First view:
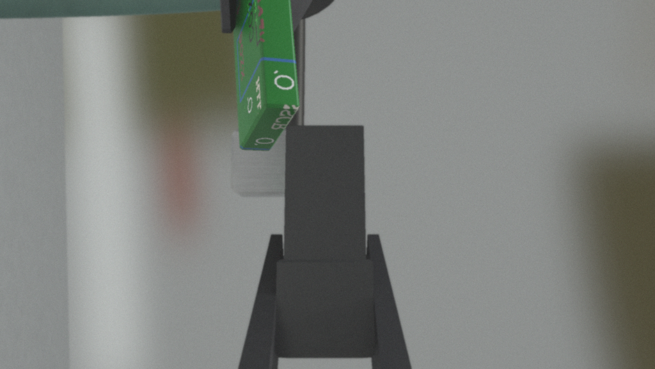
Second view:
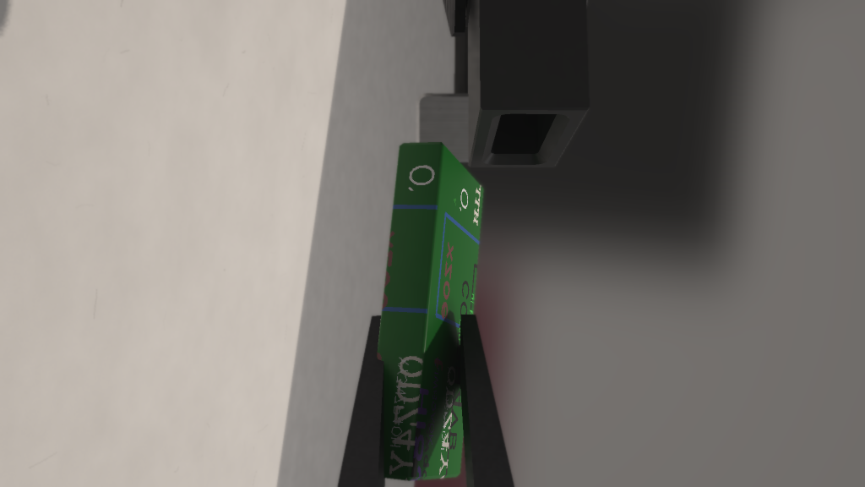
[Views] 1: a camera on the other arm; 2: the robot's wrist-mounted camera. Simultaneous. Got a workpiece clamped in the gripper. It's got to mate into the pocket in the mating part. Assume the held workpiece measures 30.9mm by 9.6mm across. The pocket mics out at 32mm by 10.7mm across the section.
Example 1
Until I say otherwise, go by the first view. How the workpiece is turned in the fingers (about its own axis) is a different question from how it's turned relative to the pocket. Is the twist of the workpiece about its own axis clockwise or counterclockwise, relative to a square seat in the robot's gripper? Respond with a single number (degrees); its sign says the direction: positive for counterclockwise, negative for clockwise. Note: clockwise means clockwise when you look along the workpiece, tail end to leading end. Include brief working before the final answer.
Across its leading end, its midline runs from [253, 130] to [281, 131]
Square in the fingers, that would run from [253, 132] to [282, 129]
So it's rolled about 19° counterclockwise
So: +19
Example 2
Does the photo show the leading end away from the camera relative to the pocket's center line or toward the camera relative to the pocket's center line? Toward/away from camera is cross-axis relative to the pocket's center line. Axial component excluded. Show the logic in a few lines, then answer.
Leading end at [267, 130], pocket at [324, 150]
Gap along the axis ≈ 3.0 mm
Pushed straight in, it lands at [267, 141]
Its miss has a component of 8.3 px toward the camera
Scale that way ≈ 1.16 px/mm
Offset = 8.3 / 1.16 = 7.2 mm
So: Toward
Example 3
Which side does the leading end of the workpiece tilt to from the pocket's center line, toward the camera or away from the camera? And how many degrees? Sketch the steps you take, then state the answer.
Leading end at [267, 130]
30 mm back along its center line: [261, 35]
If it were straight, that would be at [270, 32]
The difference has a component of 2.4 px away from the camera
At about 1.71 px/mm, that's 2.4 / 1.71 = 1.4 mm
Its tail end leans asin(1.4 / 30) = 3° that way, so its leading end points toward the camera
So: Toward, 3°
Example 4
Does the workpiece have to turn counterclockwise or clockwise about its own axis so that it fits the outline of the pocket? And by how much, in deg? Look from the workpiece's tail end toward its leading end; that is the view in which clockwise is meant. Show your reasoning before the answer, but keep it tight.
Across its leading end, its midline runs from [253, 130] to [281, 131]
Matched to the pocket, that would run from [253, 132] to [282, 129]
So it's rolled about 19° counterclockwise
So: Clockwise, 19°
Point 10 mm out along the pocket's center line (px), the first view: [324, 117]
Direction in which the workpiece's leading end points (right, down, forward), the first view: [0.09, 0.95, -0.31]
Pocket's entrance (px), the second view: [522, 142]
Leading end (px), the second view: [444, 165]
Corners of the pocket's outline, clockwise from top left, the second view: [503, 117], [560, 117], [537, 162], [490, 162]
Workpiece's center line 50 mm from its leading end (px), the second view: [422, 402]
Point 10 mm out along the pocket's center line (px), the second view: [522, 189]
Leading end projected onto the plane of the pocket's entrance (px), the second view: [444, 152]
